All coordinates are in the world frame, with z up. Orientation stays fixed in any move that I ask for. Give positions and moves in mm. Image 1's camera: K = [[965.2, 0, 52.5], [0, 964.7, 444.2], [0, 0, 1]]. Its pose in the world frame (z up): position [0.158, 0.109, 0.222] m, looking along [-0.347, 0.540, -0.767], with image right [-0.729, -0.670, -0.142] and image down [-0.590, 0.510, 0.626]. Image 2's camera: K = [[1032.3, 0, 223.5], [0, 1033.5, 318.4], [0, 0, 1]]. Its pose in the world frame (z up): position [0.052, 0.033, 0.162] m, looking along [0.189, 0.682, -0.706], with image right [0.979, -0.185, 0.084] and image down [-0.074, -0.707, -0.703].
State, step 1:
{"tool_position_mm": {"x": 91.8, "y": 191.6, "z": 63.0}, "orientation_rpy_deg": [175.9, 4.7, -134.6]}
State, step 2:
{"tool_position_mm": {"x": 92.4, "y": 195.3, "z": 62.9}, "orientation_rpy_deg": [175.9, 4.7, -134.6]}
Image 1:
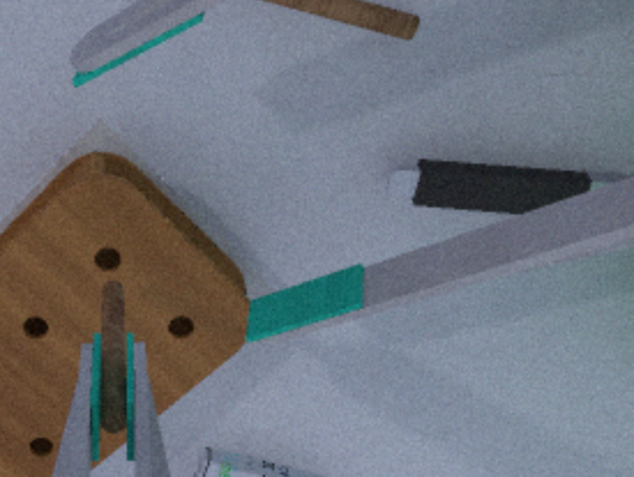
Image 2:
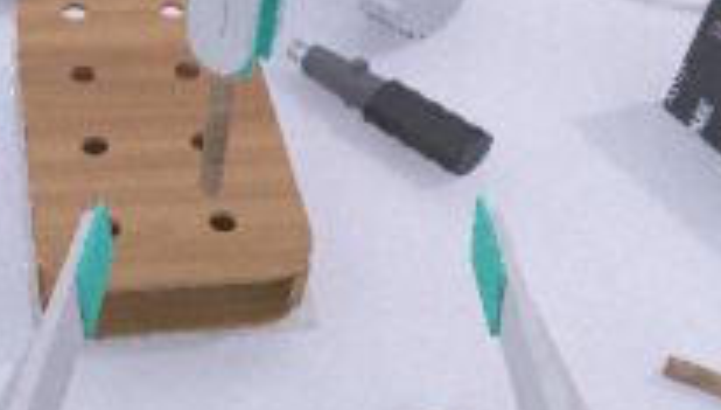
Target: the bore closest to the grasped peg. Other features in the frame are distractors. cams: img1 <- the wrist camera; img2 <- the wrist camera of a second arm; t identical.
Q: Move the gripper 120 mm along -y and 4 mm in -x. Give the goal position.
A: {"x": 88.4, "y": 75.3, "z": 62.9}
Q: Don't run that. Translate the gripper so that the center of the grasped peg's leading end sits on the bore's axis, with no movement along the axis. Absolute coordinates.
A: {"x": 95.8, "y": 193.7, "z": 62.7}
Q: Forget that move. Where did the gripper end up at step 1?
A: {"x": 91.8, "y": 191.6, "z": 63.0}
